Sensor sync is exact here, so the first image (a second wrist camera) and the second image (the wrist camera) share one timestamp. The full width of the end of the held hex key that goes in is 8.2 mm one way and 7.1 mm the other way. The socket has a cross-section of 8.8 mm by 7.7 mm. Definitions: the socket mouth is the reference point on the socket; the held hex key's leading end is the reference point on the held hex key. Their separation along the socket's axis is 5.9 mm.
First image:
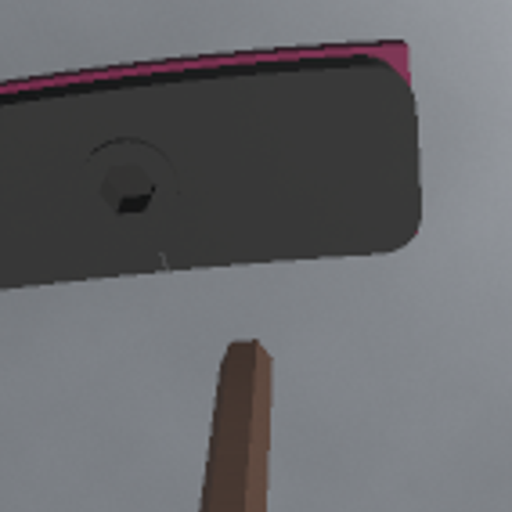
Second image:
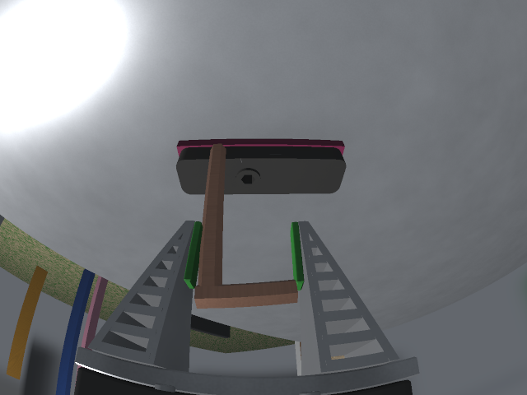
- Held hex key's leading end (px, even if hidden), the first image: [246, 360]
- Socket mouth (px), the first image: [127, 189]
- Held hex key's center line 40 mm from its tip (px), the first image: [234, 494]
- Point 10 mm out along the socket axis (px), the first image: [121, 207]
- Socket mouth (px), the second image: [248, 179]
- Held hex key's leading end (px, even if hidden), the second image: [218, 148]
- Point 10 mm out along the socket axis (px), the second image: [248, 191]
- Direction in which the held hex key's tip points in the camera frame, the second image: [-0.08, -0.72, 0.68]
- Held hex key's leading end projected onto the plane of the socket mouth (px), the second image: [219, 142]
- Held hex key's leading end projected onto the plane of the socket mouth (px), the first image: [246, 345]

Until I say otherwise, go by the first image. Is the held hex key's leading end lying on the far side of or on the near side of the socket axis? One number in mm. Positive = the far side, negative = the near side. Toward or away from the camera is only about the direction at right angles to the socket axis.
+24

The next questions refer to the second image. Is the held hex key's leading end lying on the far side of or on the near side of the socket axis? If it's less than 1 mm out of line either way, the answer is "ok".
Near side

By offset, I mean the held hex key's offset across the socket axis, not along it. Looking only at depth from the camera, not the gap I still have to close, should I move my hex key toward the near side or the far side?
Toward the far side.
